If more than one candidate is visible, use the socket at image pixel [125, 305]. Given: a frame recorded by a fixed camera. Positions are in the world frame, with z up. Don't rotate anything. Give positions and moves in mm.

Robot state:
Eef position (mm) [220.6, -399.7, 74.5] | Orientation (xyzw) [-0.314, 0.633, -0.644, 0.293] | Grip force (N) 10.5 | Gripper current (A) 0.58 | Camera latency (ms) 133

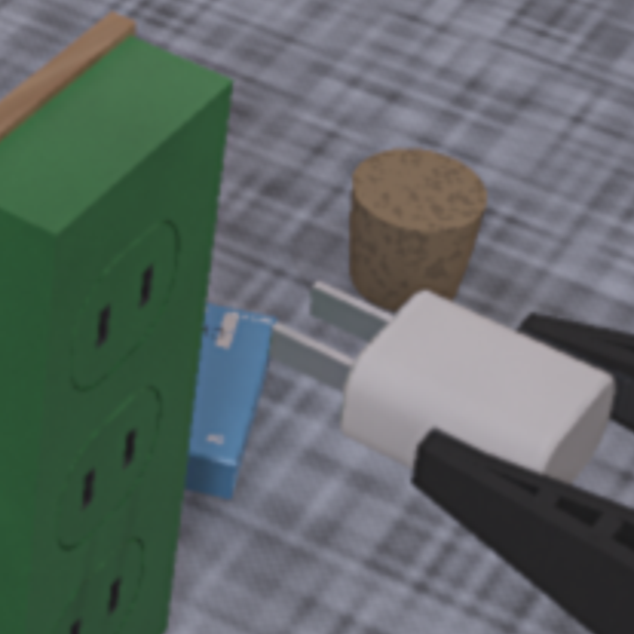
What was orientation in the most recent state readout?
[-0.314, 0.633, -0.644, 0.293]

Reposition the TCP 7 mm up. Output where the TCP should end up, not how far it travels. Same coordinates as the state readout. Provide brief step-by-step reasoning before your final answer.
Now at [220.6, -399.7, 74.5]
Move by [0.0, 0.0, 7.0]
x: 220.6 + 0.0 = 220.6
y: -399.7 + 0.0 = -399.7
z: 74.5 + 7.0 = 81.5
Answer: [220.6, -399.7, 81.5]
